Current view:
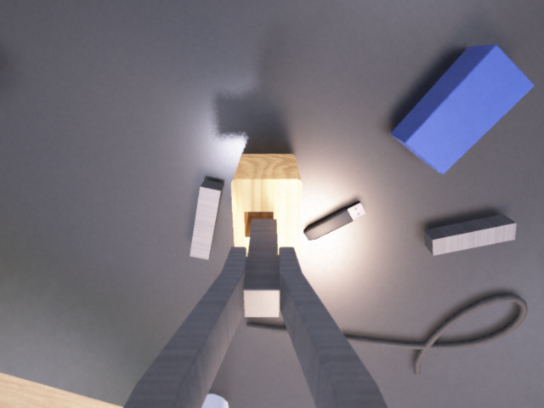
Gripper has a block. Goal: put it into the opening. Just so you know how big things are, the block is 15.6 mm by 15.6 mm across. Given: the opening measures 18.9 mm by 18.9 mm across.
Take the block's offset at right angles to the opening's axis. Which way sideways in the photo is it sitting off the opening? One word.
right
